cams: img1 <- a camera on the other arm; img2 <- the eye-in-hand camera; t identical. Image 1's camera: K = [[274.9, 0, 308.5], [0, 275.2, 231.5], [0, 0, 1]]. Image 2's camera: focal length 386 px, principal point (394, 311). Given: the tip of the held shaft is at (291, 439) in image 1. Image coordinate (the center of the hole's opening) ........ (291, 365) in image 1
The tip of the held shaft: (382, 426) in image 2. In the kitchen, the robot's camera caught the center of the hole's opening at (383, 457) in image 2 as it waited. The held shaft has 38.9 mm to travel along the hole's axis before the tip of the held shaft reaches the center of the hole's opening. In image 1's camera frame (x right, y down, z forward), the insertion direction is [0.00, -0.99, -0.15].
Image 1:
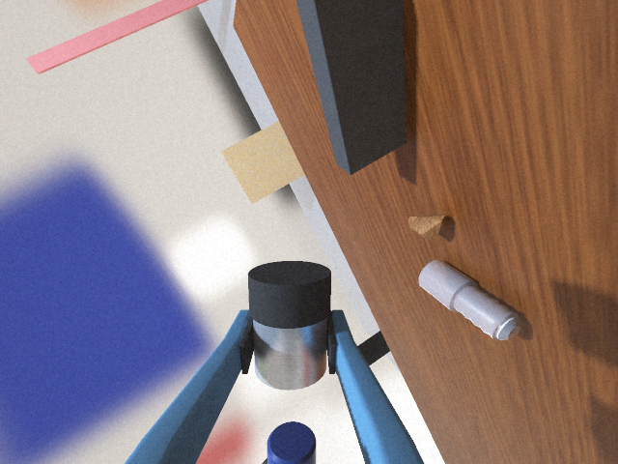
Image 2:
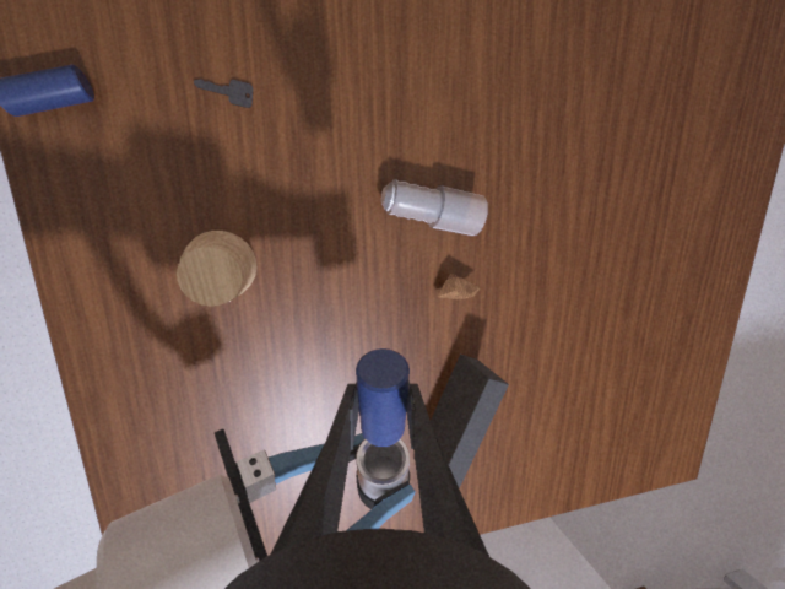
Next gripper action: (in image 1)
It's lined up and straight, so slide it straight in.
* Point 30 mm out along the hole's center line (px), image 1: (291, 423)
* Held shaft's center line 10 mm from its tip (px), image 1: (291, 457)
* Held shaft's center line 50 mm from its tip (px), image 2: (382, 372)
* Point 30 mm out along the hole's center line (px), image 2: (383, 434)
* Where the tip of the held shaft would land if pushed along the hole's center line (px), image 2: (383, 457)
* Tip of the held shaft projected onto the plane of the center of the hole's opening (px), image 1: (290, 365)
